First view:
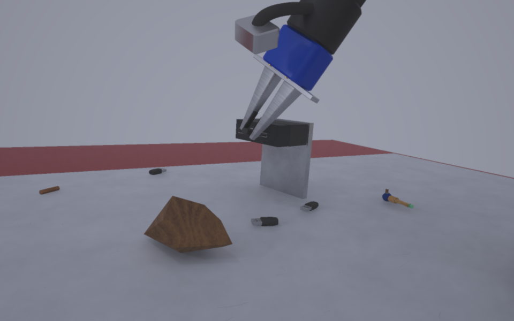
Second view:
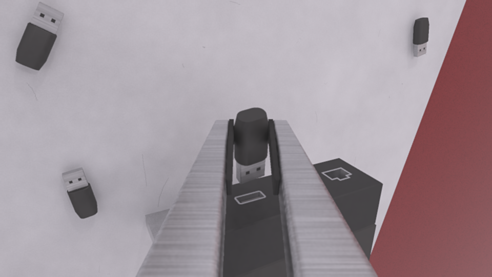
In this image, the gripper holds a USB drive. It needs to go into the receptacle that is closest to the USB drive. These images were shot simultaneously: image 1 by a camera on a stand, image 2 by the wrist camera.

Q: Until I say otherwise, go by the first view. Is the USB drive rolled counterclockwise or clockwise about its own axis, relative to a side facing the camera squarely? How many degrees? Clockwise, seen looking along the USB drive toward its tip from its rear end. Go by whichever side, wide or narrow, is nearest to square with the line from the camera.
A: Hard to tell from this view: somewhere between 23° clockwise and 19° counterclockwise. I'd look again from closer, or from another side.
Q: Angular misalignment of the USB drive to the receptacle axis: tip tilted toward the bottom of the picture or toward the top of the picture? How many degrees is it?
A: 12° down
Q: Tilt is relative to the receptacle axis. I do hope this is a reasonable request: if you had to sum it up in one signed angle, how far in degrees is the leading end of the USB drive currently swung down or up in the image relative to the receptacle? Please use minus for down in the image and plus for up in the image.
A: -12°
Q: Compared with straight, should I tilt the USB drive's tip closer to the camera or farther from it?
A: Closer to the camera.
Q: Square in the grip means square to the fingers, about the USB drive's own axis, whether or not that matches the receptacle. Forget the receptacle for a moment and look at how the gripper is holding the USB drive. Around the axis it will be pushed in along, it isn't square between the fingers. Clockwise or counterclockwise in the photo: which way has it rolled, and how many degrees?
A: counterclockwise, 27 degrees
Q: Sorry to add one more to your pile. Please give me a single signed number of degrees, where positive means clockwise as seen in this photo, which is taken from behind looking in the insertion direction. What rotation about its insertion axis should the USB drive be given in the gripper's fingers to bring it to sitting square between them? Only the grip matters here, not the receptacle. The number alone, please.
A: 27
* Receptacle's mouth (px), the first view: (263, 134)
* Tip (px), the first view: (258, 135)
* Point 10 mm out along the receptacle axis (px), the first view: (258, 135)
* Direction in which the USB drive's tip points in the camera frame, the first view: [0.59, 0.12, 0.80]
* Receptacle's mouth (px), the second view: (250, 197)
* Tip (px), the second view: (250, 177)
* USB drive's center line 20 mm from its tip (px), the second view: (251, 141)
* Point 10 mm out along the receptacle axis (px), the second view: (250, 178)
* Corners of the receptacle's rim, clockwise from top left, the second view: (235, 198), (259, 191), (264, 196), (240, 203)
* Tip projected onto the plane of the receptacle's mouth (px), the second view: (250, 197)
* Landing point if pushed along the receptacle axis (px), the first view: (263, 134)
